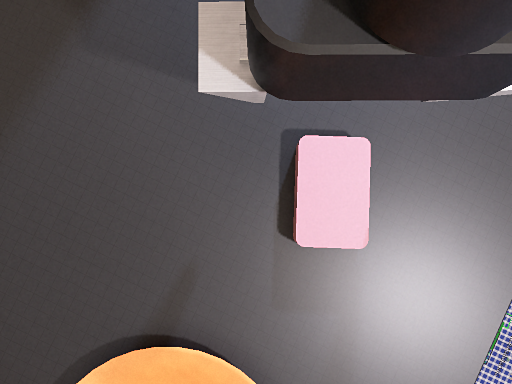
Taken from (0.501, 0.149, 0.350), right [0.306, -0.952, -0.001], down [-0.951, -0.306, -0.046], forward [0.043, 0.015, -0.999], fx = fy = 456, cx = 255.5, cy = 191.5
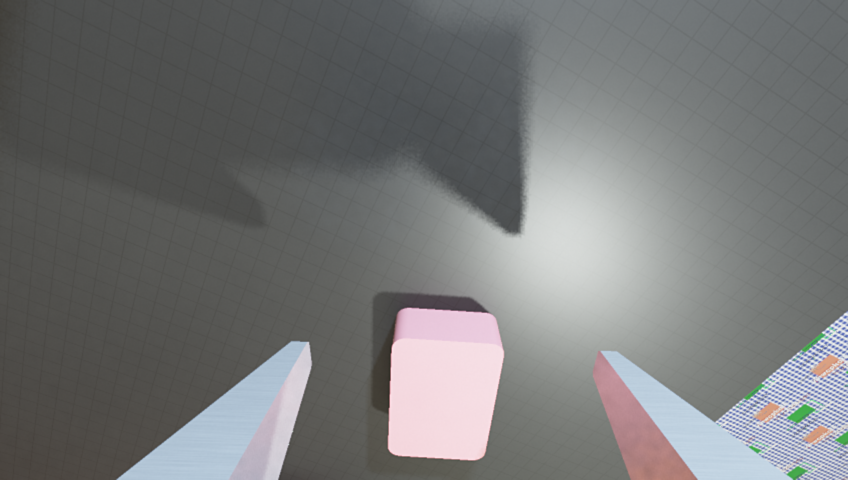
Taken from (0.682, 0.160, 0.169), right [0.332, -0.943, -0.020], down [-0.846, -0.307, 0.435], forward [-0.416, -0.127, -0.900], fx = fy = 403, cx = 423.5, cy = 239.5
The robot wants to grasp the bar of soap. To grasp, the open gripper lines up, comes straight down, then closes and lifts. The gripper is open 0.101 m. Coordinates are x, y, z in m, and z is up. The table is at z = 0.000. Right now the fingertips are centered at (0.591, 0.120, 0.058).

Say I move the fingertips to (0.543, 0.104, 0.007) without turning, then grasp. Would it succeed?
Yes
